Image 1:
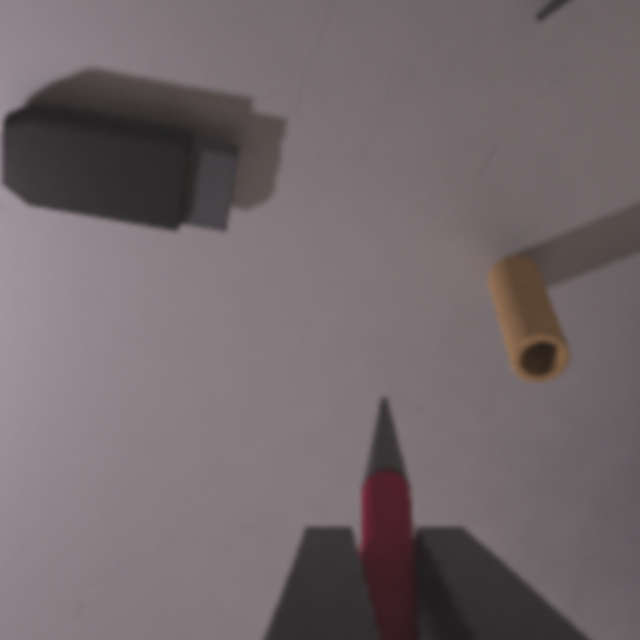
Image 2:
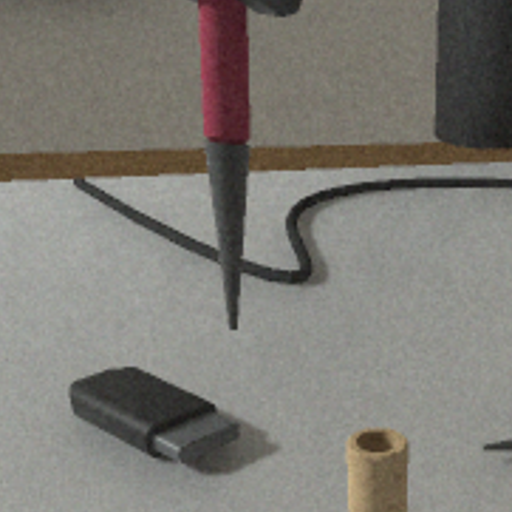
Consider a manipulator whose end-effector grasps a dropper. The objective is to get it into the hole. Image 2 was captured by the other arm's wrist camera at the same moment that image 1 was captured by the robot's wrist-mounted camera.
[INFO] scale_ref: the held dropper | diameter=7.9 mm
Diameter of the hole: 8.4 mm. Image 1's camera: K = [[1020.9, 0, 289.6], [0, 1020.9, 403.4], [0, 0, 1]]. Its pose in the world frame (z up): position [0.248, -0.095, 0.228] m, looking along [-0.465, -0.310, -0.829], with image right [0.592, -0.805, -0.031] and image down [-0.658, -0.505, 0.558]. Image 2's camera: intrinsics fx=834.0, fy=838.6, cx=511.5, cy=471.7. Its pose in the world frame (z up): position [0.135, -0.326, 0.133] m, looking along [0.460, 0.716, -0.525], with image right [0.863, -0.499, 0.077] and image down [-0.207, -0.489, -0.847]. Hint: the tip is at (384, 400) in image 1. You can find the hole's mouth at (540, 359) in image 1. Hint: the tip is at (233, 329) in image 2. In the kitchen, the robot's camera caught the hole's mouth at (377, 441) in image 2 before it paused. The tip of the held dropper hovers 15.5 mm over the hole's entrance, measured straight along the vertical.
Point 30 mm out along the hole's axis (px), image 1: (569, 447)
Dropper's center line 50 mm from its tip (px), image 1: (387, 544)
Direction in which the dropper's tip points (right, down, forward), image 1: [0.07, -0.42, 0.90]
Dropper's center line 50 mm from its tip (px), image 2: (224, 41)
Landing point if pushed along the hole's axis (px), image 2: (240, 400)
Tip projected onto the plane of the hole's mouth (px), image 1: (380, 358)

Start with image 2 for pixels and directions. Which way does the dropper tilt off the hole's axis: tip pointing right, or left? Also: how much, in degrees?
Left, 3°

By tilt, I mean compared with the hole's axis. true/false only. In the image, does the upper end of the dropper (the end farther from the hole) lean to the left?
false

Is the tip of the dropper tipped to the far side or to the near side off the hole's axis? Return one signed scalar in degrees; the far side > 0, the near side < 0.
-9

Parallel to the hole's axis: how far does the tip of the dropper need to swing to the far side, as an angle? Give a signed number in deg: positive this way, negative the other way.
+9

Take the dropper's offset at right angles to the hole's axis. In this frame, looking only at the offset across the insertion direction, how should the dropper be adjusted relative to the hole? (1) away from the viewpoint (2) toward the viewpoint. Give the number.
2

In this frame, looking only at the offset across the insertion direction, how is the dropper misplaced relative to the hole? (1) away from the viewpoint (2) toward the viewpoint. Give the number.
1
